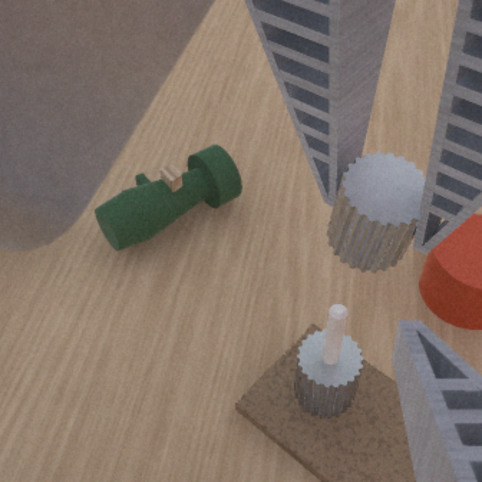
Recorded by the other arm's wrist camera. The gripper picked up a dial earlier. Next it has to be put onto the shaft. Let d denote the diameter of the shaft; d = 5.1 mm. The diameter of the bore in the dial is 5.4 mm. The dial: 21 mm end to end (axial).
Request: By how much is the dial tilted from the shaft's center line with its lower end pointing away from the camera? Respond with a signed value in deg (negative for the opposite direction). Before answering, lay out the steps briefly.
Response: If it were straight, the dial would be seen about 42° from end-on
It's seen about 34° from end-on
Its top leans 42 - 34 = 8° nearer to the camera, so its lower end points further from the camera
So: 8
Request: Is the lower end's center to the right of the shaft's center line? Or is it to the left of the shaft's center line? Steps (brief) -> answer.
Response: Lower end at (366, 237), shaft at (339, 309)
Gap along the axis ≈ 23.7 mm
Pushed straight on, it lands at (354, 294)
Its miss has a component of 12.5 px to the right
Scale that way ≈ 3.71 px/mm
Offset = 12.5 / 3.71 = 3.4 mm
So: Right
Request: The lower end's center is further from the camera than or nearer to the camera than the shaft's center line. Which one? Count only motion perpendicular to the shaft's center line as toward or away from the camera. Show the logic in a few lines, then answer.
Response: Lower end at (366, 237), shaft at (339, 309)
Gap along the axis ≈ 23.7 mm
Pushed straight on, it lands at (354, 294)
Its miss has a component of 17.7 px further from the camera
Scale that way ≈ 2.99 px/mm
Offset = 17.7 / 2.99 = 5.9 mm
So: Further
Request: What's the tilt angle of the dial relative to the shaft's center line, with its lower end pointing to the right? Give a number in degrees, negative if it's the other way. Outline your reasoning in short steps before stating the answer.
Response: Lower end at (366, 237)
20 mm back along its center line: (386, 189)
If it were straight, that would be at (379, 178)
The difference has a component of 9.0 px to the right
At about 4.6 px/mm, that's 9.0 / 4.6 = 2.0 mm
Its top leans asin(2.0 / 20) = 6° that way, so its lower end points to the left
So: -6
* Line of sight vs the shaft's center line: 35°
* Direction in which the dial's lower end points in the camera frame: [-0.09, 0.53, 0.84]
